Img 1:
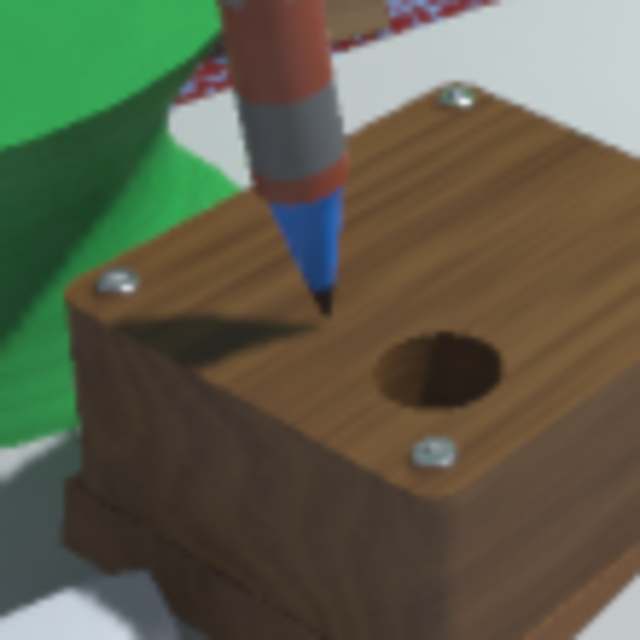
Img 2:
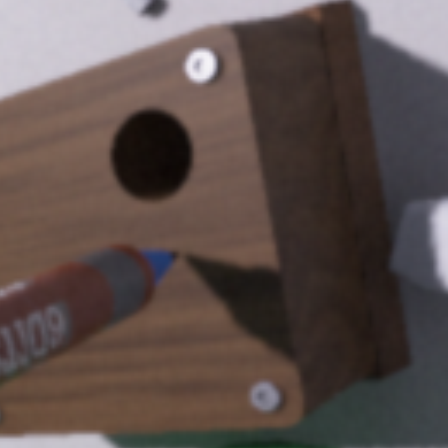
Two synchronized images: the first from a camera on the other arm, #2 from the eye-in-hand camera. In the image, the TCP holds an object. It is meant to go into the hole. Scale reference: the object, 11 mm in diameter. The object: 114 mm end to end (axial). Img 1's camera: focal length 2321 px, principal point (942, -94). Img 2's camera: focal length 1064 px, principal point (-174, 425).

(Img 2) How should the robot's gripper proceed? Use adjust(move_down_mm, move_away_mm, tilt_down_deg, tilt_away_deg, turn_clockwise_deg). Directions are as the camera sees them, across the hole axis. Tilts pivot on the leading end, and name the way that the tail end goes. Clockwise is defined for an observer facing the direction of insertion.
adjust(-16.4, 0.5, -1, 7, 0)
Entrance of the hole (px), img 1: (439, 370)
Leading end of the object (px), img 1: (326, 314)
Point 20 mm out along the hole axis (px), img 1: (435, 225)
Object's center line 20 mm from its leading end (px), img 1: (302, 179)
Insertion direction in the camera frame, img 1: [-0.07, 0.90, 0.42]
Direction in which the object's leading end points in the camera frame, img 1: [0.01, 0.86, 0.51]
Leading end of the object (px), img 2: (175, 254)
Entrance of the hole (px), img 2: (150, 156)
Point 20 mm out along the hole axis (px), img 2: (80, 174)
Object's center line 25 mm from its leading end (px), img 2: (107, 286)
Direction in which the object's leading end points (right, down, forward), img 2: [0.63, -0.30, 0.71]
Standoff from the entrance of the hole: 1.7 mm
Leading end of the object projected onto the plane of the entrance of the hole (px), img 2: (181, 252)
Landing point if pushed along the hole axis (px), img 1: (327, 326)
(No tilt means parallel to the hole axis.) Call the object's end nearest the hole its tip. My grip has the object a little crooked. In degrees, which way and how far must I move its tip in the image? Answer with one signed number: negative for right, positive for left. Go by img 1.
6°
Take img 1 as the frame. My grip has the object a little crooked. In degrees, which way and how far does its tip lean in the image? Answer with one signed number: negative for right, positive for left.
-6°
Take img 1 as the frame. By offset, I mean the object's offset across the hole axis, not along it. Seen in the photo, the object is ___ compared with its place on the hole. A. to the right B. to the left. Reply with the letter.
B
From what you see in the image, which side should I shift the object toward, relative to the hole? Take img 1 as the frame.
The right
